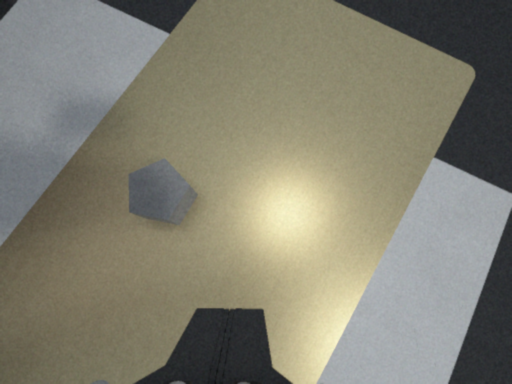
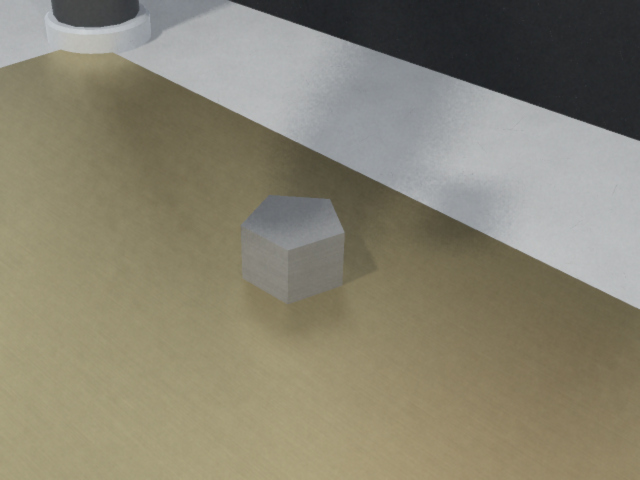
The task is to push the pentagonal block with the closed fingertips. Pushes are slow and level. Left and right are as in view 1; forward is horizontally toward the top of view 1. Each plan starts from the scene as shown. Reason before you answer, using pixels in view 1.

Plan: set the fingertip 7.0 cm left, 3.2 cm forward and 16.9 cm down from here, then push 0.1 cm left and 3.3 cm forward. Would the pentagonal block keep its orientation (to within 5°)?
Center of mass: [162, 194]
Path: [172, 249] to [173, 212]
Looking along the push, its line passes 1.2 cm right of the center of mass.
Pushing on the right turns it counterclockwise.
Answer: No

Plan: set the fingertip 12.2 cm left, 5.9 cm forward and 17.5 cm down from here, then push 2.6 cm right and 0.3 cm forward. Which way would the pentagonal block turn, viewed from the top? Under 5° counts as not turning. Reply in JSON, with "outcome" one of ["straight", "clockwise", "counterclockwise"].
Center of mass: [162, 194]
Path: [120, 220] to [149, 217]
Looking along the push, its line passes 2.0 cm right of the center of mass.
Pushing on the right turns it counterclockwise.
Answer: {"outcome": "counterclockwise"}

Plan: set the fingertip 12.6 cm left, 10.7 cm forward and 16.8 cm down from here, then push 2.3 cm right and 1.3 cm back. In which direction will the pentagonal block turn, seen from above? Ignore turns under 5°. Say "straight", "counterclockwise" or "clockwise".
Center of mass: [162, 194]
Path: [119, 169] to [142, 182]
The line of the push goes through the center of mass.
That leaves almost no lever to turn it.
Answer: straight

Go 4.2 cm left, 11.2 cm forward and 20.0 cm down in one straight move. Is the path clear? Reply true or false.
Path of the gripper's tip: [230, 330] to [212, 173]
Height above the table: 18.8 cm to -1.1 cm
After 20.6 cm, a finger hits the pentagonal block at [189, 185].
Answer: false

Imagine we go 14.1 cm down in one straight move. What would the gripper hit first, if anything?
Path of the gripper's tip: [230, 330] to [249, 290]
Height above the table: 18.8 cm to 4.8 cm
Nothing is in the way.
Answer: Nothing
